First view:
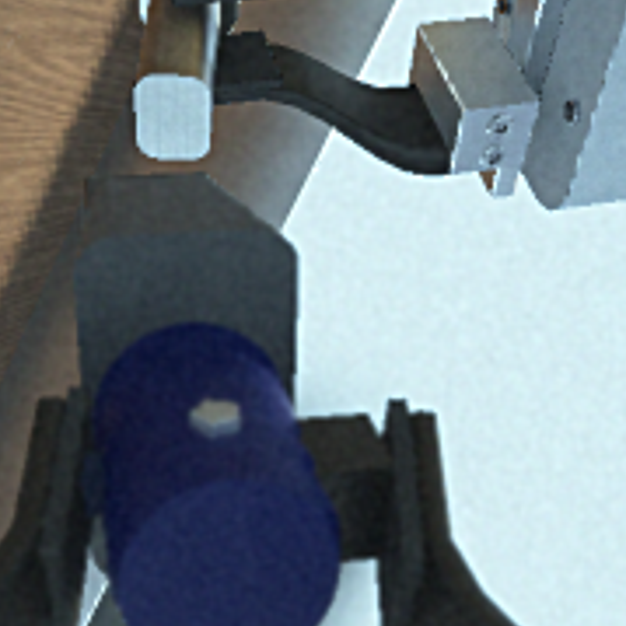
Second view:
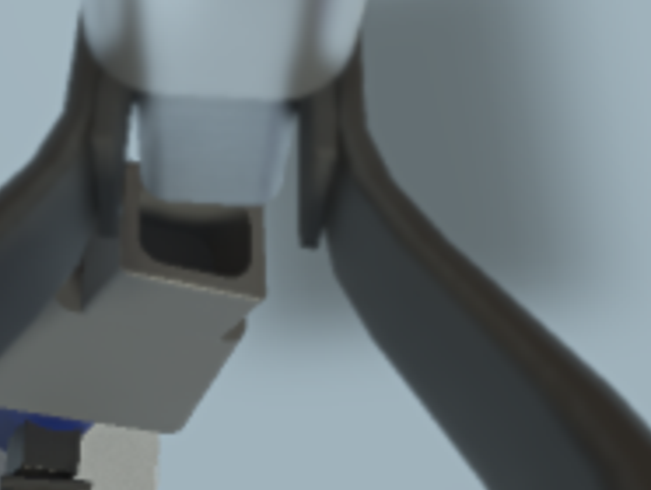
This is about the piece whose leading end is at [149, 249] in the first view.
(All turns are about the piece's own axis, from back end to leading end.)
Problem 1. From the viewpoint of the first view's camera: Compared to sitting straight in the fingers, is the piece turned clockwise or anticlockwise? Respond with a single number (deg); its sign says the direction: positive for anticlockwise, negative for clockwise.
2

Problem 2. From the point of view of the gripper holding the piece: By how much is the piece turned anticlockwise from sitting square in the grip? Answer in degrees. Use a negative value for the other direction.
2

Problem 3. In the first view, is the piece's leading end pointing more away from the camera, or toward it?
away

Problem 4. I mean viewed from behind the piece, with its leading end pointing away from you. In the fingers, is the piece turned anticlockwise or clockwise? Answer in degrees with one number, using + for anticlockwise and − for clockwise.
2

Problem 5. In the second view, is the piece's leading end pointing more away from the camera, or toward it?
toward
